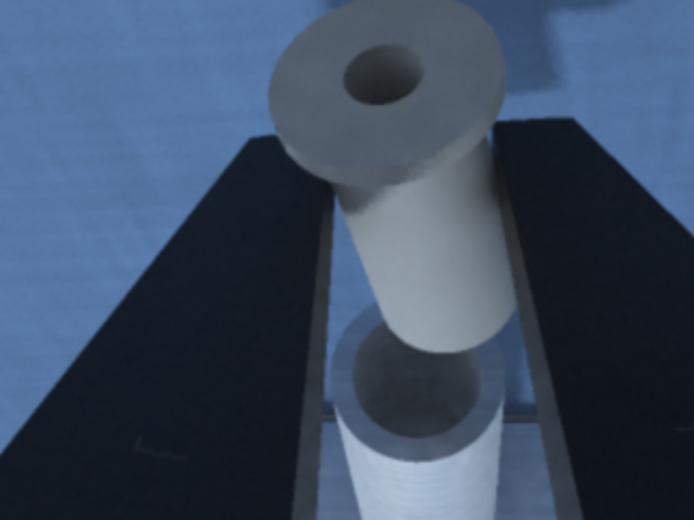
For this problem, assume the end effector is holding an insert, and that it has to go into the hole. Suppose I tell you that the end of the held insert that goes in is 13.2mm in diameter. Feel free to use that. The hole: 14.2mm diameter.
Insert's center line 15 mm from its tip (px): [419, 191]
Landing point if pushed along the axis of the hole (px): [450, 377]
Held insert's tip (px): [448, 287]
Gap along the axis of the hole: 21.4 mm
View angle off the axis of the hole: 22°
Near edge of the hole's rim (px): [419, 438]
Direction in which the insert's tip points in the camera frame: [0.20, 0.70, 0.68]
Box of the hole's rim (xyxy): [352, 312, 481, 437]
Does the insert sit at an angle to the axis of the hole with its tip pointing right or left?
Right
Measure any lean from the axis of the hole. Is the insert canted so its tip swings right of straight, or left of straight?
Right
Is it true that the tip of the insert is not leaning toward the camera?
No
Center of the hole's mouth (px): [417, 372]
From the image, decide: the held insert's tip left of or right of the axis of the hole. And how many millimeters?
Right, 3.6 mm
